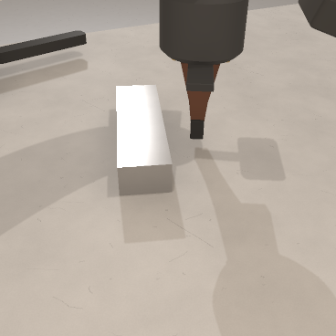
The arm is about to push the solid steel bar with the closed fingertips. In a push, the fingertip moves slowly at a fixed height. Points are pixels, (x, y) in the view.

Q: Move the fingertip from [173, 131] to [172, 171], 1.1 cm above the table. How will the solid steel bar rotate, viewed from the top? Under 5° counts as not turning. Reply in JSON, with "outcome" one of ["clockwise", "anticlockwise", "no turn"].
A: {"outcome": "no turn"}
